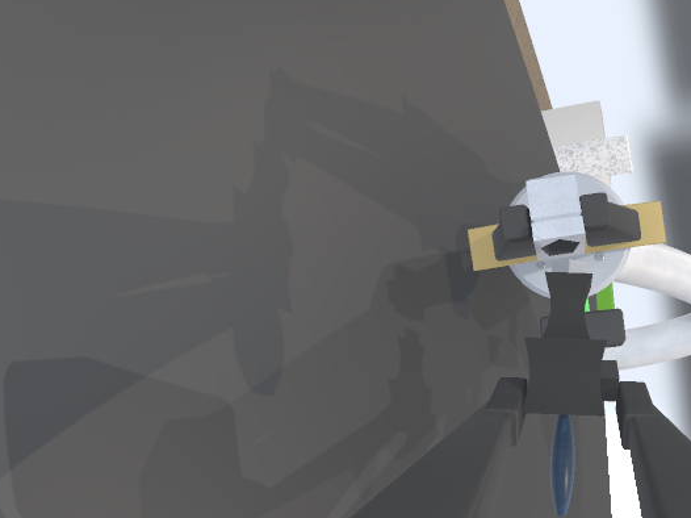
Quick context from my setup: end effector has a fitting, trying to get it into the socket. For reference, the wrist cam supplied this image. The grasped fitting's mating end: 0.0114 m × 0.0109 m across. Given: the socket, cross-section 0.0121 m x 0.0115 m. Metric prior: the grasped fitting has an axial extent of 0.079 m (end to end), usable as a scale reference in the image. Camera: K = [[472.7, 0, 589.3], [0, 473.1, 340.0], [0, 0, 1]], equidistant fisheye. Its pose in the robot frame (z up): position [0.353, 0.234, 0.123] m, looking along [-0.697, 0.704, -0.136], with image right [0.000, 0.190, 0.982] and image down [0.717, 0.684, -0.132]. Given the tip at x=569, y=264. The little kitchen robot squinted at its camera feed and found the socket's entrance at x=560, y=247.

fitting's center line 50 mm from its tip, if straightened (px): x=594, y=418
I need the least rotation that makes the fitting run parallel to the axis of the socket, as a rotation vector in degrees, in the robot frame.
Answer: [6, -9, -2]
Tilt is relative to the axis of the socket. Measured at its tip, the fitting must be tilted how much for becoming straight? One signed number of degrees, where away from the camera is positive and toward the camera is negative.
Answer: +4°
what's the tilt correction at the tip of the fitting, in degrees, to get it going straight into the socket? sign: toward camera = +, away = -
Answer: -4°
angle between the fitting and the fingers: 66 degrees
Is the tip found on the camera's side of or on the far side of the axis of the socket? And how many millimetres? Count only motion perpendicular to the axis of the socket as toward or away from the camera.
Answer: camera's side, 0.7 mm
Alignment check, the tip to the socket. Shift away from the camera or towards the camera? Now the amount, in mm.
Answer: away, 0.7 mm
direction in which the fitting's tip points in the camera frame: [0.03, -0.99, 0.15]
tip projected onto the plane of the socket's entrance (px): x=566, y=245
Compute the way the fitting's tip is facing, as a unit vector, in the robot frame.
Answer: [-0.81, -0.57, 0.14]
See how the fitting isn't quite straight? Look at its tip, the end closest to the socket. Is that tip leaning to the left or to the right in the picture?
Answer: Right
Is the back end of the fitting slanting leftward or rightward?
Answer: It slants leftward.
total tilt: 12 degrees
